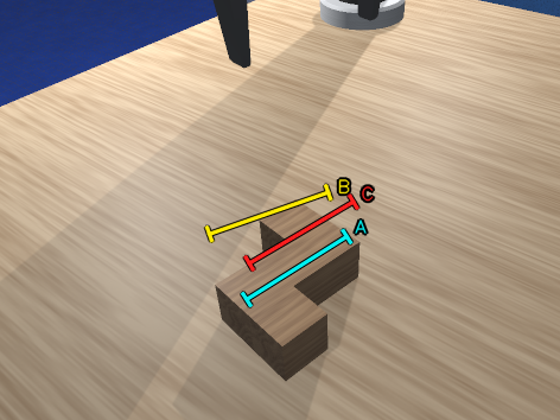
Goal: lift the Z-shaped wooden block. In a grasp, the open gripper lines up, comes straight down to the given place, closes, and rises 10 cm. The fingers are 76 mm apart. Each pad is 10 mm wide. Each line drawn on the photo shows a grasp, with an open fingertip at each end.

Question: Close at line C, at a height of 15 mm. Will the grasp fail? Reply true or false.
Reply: false
